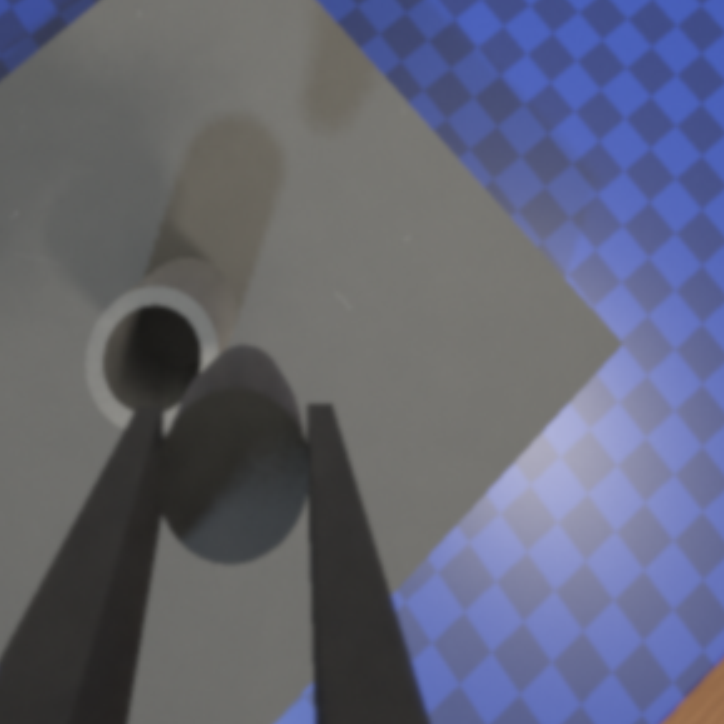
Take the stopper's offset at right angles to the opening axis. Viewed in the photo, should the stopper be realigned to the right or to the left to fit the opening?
Left

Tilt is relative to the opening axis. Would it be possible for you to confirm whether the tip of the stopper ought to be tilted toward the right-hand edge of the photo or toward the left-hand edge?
It ought to be tilted toward the right-hand edge.
